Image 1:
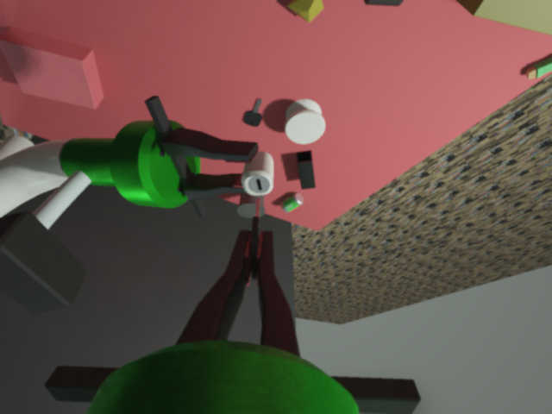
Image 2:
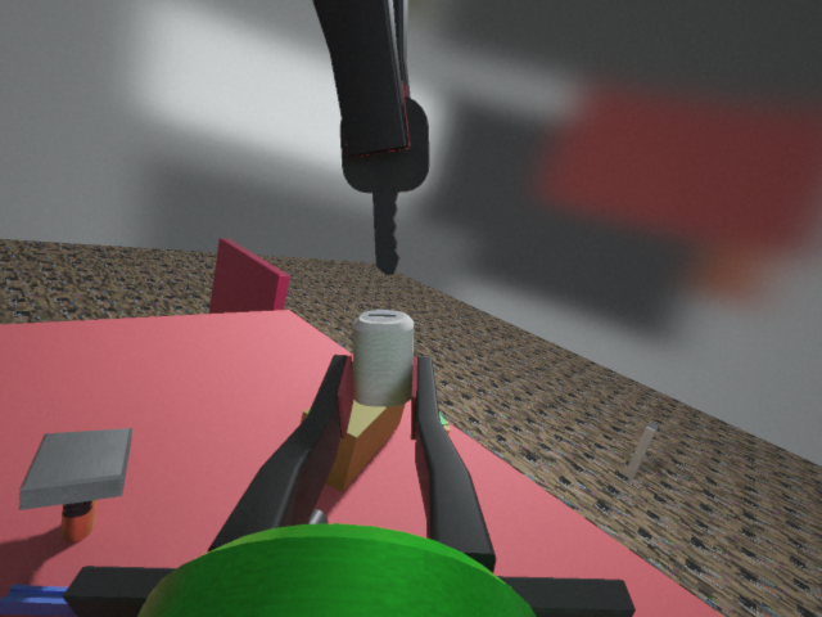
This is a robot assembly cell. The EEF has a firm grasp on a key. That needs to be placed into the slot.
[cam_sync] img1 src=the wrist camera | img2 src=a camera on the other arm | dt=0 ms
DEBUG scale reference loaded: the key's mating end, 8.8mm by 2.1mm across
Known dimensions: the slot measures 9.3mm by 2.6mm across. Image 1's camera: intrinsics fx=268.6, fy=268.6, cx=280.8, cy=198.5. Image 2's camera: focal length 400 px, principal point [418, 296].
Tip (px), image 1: [258, 201]
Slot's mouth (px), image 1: [259, 184]
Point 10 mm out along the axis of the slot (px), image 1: [258, 194]
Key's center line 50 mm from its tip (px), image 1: [254, 262]
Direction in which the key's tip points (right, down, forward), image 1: [-0.03, -0.59, 0.81]
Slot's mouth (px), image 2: [382, 315]
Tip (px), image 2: [390, 274]
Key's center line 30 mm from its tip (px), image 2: [386, 180]
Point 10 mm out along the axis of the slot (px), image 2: [382, 286]
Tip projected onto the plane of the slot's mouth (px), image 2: [389, 315]
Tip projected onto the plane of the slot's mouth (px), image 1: [259, 187]

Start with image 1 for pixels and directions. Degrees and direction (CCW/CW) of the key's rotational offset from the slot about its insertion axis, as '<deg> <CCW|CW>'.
10 CW

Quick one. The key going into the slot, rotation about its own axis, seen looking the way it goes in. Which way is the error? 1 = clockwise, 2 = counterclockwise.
1

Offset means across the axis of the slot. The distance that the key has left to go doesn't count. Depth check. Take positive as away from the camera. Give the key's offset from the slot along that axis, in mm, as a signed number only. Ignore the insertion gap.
+2.4

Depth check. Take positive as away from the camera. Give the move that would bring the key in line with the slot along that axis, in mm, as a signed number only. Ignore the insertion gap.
-2.4

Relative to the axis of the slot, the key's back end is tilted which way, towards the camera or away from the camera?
Towards

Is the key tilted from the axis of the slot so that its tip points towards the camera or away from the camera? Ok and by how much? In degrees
Away, 4 degrees

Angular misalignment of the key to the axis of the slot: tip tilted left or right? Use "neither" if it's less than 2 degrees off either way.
neither
